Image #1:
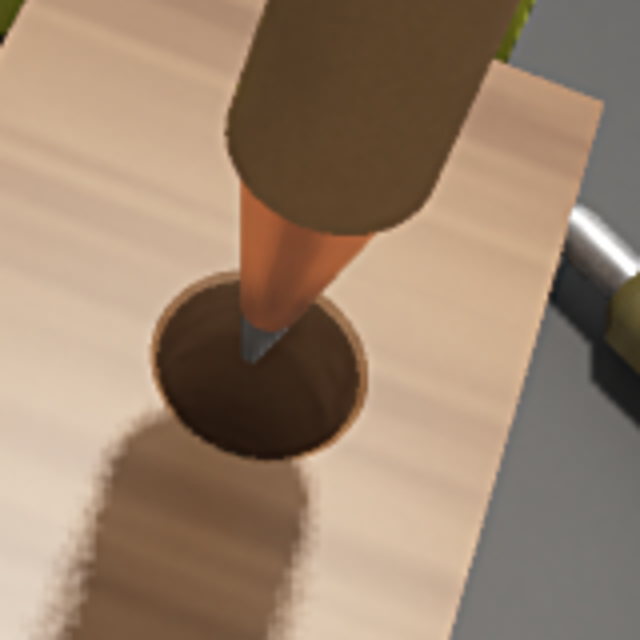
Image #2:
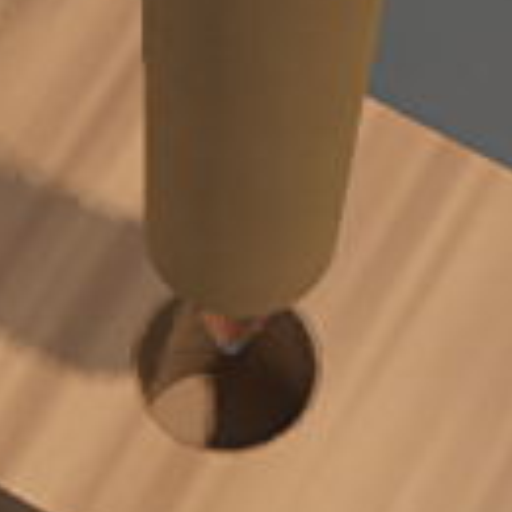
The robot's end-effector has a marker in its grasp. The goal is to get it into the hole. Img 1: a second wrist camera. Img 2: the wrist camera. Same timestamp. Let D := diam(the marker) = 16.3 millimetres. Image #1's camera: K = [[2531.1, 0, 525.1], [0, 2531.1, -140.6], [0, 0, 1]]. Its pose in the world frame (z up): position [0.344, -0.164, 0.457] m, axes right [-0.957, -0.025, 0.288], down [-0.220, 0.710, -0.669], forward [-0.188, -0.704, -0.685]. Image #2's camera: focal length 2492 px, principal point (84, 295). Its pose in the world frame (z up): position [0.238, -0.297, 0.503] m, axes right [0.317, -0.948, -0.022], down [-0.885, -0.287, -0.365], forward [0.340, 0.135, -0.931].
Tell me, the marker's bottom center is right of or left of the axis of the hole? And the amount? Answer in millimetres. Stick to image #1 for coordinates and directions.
left, 1 mm
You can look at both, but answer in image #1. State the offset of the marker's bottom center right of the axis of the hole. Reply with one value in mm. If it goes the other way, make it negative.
-1
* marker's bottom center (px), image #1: (250, 353)
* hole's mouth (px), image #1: (260, 363)
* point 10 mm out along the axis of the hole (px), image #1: (287, 296)
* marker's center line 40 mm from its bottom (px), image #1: (371, 50)
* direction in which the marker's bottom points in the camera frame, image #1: [-0.29, 0.67, 0.68]
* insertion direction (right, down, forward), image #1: [-0.29, 0.67, 0.68]
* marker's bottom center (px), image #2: (229, 346)
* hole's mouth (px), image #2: (227, 363)
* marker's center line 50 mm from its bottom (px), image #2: (250, 117)
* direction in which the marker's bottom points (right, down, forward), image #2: [0.02, 0.37, 0.93]
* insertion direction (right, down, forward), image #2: [0.02, 0.37, 0.93]
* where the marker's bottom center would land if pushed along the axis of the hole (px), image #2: (228, 351)
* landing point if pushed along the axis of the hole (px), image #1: (246, 362)
